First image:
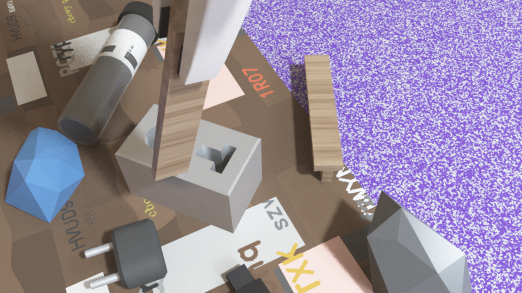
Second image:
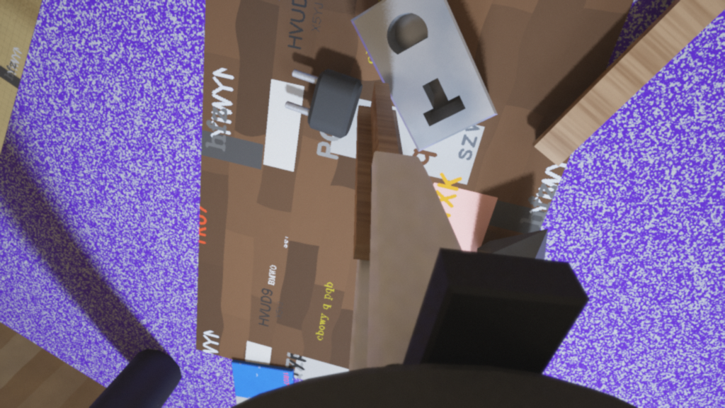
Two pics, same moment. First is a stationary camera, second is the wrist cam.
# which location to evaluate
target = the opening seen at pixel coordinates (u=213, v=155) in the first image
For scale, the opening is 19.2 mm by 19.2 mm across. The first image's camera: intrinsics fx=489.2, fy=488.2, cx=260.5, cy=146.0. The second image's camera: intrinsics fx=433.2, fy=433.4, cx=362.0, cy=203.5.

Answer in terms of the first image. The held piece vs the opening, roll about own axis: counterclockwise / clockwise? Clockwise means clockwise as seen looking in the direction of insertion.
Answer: Clockwise

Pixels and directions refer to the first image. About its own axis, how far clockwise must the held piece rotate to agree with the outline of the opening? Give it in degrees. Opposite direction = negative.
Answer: -39

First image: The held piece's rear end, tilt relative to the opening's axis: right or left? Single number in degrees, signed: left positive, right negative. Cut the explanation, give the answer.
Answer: -14

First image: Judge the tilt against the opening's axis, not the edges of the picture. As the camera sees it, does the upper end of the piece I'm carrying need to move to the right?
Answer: No

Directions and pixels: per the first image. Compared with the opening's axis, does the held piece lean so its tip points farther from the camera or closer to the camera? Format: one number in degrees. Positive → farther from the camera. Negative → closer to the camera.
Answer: 7

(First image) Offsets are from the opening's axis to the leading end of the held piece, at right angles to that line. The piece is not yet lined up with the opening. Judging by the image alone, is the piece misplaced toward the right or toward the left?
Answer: Toward the left

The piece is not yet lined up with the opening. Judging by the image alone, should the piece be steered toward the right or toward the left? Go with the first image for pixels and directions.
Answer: Toward the right

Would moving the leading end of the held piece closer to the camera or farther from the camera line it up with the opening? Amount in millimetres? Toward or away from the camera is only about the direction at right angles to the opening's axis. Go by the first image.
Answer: 9 mm farther

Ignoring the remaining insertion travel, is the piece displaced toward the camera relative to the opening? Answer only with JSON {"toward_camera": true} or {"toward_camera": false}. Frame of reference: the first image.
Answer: {"toward_camera": true}
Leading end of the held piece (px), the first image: [165, 162]
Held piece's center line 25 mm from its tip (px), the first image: [169, 134]
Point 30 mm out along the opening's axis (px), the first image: [208, 119]
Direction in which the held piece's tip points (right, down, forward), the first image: [-0.24, 0.55, 0.80]
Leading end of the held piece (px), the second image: [378, 101]
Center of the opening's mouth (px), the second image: [438, 100]
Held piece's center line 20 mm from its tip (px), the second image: [379, 118]
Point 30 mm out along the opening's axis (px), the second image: [437, 112]
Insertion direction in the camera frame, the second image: [0.17, -0.39, 0.90]
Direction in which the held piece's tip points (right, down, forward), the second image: [0.00, -0.57, 0.82]
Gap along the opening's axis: 15 mm
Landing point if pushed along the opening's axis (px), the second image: [382, 95]
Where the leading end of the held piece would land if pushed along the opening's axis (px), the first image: [170, 178]

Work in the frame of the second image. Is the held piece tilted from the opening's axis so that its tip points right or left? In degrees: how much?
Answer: 10° left

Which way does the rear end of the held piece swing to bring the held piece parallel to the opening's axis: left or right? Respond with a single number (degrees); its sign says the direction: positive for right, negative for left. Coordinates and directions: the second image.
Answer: -10

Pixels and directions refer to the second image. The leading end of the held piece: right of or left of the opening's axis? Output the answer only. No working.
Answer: Left

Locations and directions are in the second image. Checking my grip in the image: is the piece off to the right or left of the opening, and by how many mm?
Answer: Left, 27 mm
